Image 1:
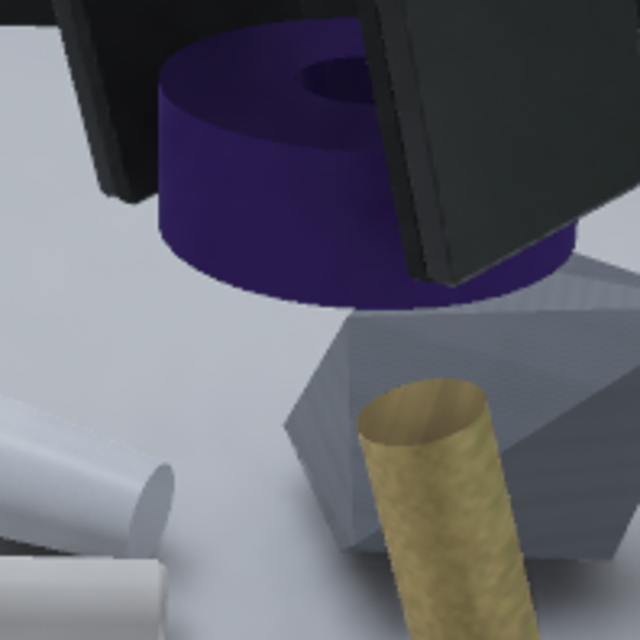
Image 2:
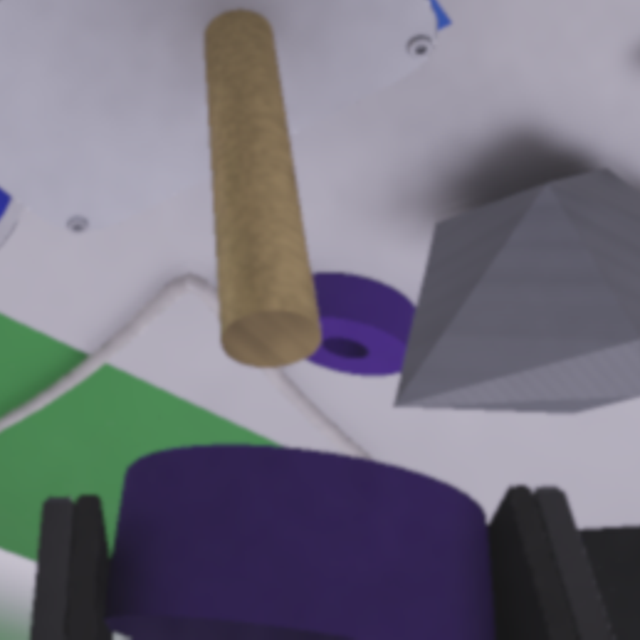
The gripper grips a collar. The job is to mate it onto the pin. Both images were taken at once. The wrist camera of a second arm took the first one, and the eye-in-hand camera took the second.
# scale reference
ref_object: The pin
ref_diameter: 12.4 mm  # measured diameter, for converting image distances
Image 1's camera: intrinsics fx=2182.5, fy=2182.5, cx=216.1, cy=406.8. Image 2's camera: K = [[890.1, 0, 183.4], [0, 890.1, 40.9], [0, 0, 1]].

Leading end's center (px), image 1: (366, 227)
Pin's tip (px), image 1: (421, 411)
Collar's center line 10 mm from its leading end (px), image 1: (371, 121)
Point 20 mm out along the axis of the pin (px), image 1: (375, 219)
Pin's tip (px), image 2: (270, 340)
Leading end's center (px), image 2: (299, 498)
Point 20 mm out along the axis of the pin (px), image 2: (288, 508)
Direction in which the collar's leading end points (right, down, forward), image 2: [0.13, -0.77, 0.63]
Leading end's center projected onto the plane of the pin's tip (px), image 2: (281, 338)
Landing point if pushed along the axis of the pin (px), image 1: (410, 409)
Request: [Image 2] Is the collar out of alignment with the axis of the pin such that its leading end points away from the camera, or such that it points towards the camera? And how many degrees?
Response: 11.3 deg towards
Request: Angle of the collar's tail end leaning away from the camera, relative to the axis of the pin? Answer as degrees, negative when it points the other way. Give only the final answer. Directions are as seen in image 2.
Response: 11.3
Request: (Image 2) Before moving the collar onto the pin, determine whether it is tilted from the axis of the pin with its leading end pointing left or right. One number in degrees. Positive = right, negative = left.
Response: 10.0
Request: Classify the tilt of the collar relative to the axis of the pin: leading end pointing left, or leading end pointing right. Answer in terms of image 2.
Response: Right
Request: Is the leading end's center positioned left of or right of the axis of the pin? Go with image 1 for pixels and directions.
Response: Left
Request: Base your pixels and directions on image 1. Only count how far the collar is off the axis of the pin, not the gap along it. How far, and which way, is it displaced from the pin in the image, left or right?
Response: 0.9 mm left
